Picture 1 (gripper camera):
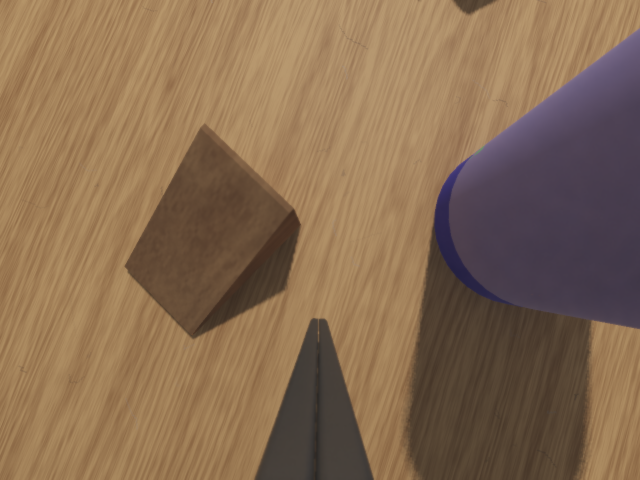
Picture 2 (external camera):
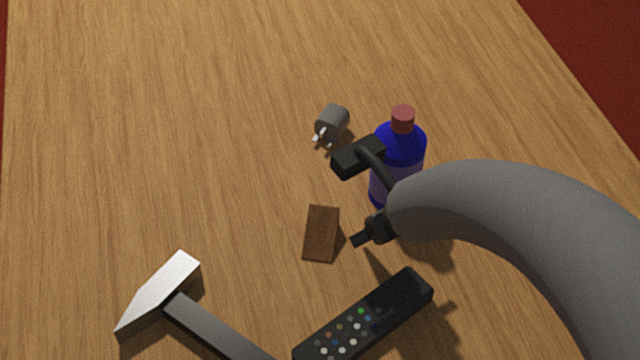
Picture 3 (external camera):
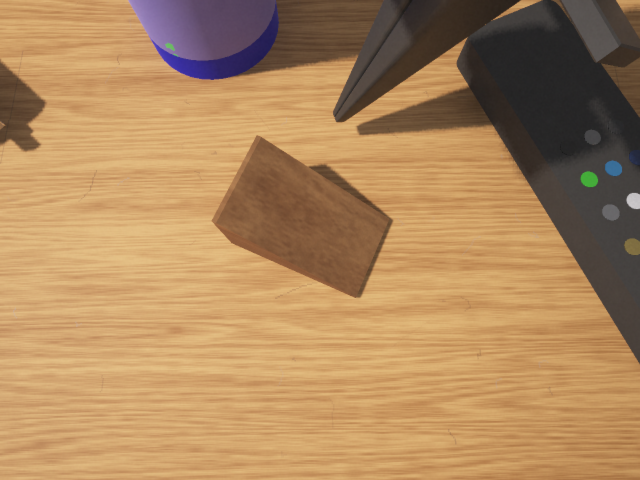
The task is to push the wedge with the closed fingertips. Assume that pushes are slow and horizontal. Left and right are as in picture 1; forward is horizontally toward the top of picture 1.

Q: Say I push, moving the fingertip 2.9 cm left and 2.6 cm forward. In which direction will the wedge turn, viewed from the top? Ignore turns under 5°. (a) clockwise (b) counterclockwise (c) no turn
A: c

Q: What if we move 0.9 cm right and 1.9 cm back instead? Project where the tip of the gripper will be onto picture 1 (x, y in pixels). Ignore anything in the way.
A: (344, 377)
